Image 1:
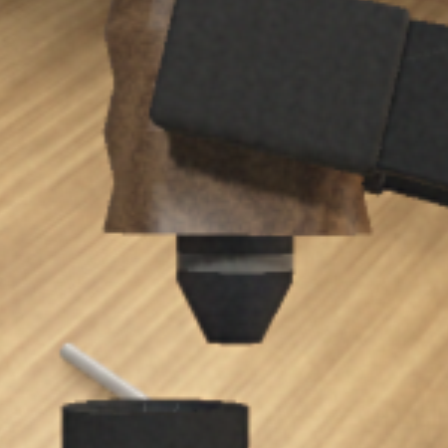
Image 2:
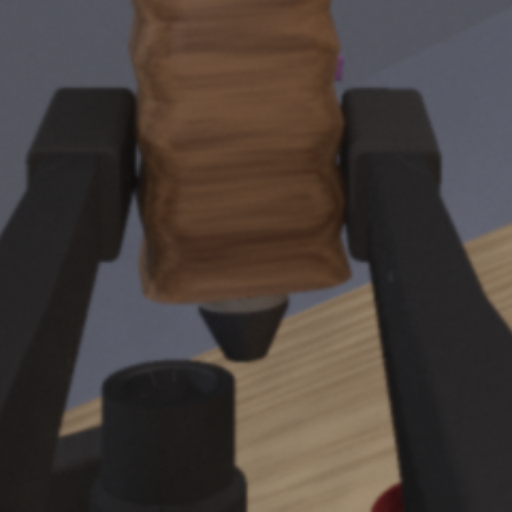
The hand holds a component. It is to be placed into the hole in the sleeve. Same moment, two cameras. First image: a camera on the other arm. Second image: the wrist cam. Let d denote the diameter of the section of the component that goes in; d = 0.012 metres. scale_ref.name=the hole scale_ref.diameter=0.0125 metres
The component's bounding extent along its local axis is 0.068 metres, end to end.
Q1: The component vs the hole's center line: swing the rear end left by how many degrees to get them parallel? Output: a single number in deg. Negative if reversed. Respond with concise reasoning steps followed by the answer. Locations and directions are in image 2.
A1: Tip at (246, 354)
30 mm back along its center line: (234, 126)
If it were straight, that would be at (244, 125)
The difference has a component of 9.9 px left
At about 7.59 px/mm, that's 9.9 / 7.59 = 1.3 mm
Its rear end leans asin(1.3 / 30) = 2° that way, so its tip points right
Answer: -2

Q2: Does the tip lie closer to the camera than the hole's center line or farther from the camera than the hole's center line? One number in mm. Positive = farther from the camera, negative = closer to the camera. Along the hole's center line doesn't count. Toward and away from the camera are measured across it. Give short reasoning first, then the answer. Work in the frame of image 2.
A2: Image 2: tip at (246, 354), hole at (168, 382)
Image 1: tip at (234, 341), hole at (155, 406)
Let g be the gap along the axis, d the offset away from image 2's camera, and s the offset to the right in image 2
s ≈ 10.3 mm
In image 2 it looks 2.9 mm out along the axis: 0.94 g + 0.34 d - 0.01 s = 2.9
In image 1 it looks 8.0 mm across the axis (right is positive): -1.0 d + 0.1 s = 8.0
Solving: g = 5.7 mm, d = -7.0 mm
Answer: -7.0
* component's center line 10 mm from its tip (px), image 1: (235, 243)
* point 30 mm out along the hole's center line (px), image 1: (156, 95)
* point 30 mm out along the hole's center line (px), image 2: (168, 160)
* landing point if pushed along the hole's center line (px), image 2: (246, 398)
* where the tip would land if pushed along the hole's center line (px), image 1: (234, 397)

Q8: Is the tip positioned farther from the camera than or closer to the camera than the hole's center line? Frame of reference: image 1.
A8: farther

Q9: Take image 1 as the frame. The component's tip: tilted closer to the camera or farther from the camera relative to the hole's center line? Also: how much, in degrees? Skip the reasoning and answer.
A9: 3 deg farther

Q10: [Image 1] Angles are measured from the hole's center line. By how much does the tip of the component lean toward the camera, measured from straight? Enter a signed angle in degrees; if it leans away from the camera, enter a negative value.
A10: -3°
